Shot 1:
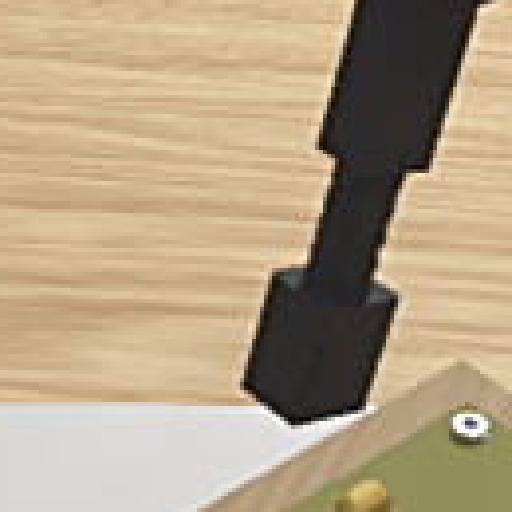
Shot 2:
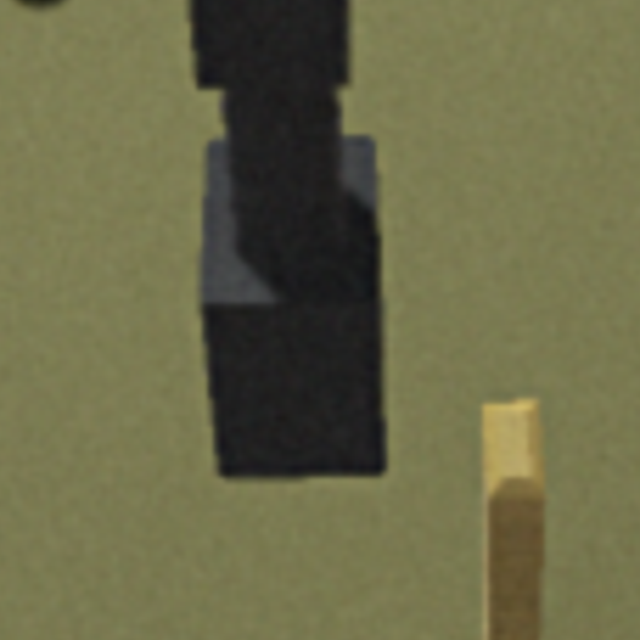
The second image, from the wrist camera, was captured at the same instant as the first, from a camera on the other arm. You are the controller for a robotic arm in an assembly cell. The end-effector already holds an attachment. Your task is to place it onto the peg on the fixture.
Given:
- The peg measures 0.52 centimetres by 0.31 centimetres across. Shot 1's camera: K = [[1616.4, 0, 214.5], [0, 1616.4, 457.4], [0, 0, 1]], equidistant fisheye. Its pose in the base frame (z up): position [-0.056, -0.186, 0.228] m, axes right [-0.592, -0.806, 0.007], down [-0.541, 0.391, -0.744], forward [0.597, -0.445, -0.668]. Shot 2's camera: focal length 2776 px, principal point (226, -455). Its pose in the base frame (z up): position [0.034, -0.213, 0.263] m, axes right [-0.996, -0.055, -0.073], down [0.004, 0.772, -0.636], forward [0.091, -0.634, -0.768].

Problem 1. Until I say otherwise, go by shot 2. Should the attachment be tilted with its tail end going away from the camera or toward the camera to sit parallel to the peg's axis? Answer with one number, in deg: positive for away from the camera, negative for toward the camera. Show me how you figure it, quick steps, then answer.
If it were straight, the attachment would be seen about 23° from end-on
It's seen about 38° from end-on
Its tail end leans 38 - 23 = 15° away from the camera, so its lower end points toward the camera
=> -15

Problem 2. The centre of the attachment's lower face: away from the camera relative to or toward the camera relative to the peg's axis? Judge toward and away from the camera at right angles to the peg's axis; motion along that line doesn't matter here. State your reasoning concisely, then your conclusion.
Shot 2: lower end at (302, 395), peg at (513, 443)
Shot 1: lower end at (302, 399), peg at (364, 491)
Let g be the gap along the axis, d the offset away from shot 2's camera, and s the offset to the right in shot 2
s ≈ -11.2 mm
In shot 2 it looks 1.9 mm out along the axis: 0.37 g + 0.93 d + 0.09 s = 1.9
In shot 1 it looks 9.1 mm out along the axis: 0.73 g + 0.5 d - 0.46 s = 9.1
Solving: g = 4.5 mm, d = 1.3 mm
=> Away

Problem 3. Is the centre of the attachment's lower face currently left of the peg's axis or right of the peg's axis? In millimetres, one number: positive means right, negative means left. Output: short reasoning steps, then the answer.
Lower end at (302, 395), peg at (513, 443)
Gap along the axis ≈ 4.5 mm
Pushed straight on, it lands at (306, 427)
Its miss has a component of 205.9 px left
Scale that way ≈ 18.32 px/mm
Offset = 205.9 / 18.32 = 11.2 mm
=> -11.2
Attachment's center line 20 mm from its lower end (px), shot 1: (351, 231)
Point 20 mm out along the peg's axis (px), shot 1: (378, 338)
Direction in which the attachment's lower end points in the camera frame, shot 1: [-0.22, 0.83, 0.52]
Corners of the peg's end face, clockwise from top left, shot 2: (497, 411), (525, 410), (530, 476), (501, 477)
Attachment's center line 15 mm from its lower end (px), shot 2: (288, 202)
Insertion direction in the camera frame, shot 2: [0.07, 0.64, 0.77]
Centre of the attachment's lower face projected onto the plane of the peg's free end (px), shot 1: (300, 431)
